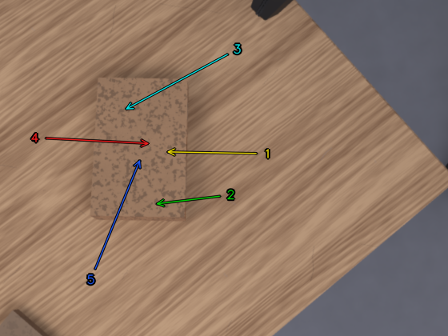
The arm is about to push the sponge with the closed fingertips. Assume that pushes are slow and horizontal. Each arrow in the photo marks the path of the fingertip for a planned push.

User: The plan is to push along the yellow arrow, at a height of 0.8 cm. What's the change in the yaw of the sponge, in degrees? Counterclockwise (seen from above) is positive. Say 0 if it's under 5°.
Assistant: 0
